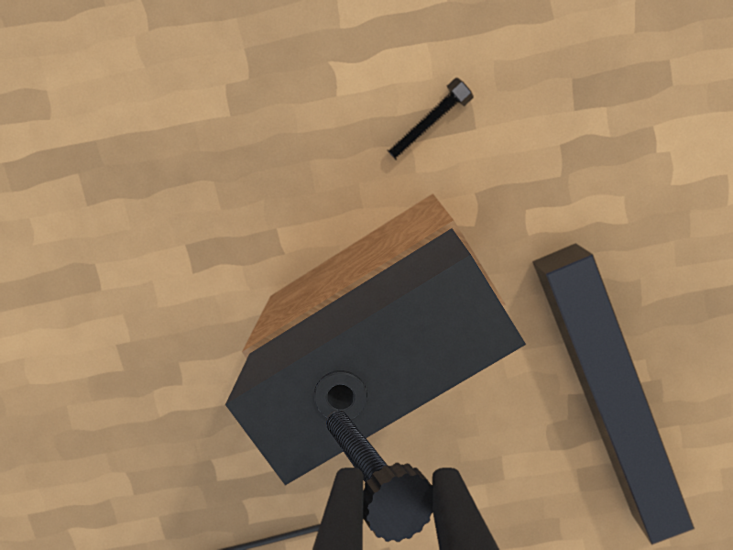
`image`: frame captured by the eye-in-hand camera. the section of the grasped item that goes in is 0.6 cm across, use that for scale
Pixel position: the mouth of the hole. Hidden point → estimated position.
(340, 397)
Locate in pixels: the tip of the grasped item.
(336, 421)
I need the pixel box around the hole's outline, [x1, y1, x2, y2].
[327, 385, 353, 409]
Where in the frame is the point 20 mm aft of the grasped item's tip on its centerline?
(365, 459)
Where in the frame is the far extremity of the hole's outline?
(339, 409)
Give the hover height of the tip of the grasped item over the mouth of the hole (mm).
19.6 mm
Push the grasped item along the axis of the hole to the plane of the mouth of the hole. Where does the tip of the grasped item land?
(339, 388)
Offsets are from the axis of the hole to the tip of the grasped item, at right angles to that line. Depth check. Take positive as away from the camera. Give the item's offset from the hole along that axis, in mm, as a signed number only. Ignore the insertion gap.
-2.5
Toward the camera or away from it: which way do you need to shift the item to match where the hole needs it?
Away
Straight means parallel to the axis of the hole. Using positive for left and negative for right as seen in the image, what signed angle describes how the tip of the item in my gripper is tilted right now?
20°
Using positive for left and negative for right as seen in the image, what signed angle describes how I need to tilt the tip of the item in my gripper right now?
-20°
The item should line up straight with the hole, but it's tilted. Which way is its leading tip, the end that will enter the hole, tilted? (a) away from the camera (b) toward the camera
a
